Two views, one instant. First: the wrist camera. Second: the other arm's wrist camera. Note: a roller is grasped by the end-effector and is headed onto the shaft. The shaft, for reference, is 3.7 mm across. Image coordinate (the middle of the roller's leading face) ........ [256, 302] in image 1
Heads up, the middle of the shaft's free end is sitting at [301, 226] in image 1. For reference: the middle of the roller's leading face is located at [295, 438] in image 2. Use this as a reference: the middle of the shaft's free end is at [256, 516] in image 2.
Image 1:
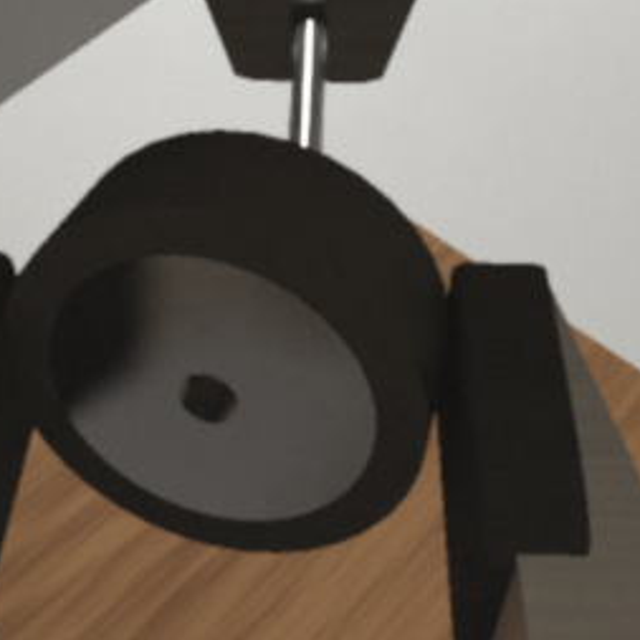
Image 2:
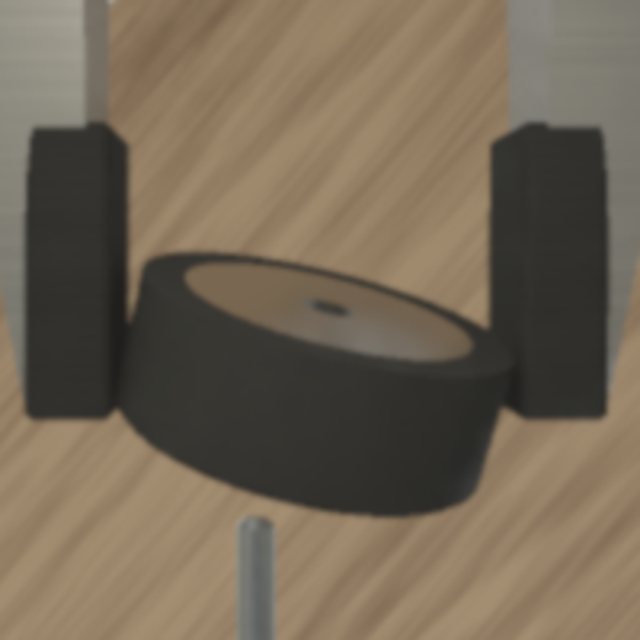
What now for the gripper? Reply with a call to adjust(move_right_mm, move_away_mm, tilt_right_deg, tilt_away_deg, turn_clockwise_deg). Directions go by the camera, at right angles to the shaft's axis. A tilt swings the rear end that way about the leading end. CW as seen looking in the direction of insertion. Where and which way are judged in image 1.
adjust(3.7, -3.1, 14, 11, 0)
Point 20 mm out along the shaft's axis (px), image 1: [292, 402]
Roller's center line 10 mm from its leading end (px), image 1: [221, 372]
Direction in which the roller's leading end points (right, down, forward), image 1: [0.24, -0.52, 0.82]
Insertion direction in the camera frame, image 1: [0.02, -0.71, 0.71]
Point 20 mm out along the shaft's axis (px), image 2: [256, 305]
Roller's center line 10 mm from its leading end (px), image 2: [320, 341]
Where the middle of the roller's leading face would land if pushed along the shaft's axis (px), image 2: [295, 511]
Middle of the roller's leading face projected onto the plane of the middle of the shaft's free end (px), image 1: [261, 246]

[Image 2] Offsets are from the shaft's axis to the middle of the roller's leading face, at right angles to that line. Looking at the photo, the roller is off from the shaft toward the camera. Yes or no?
No
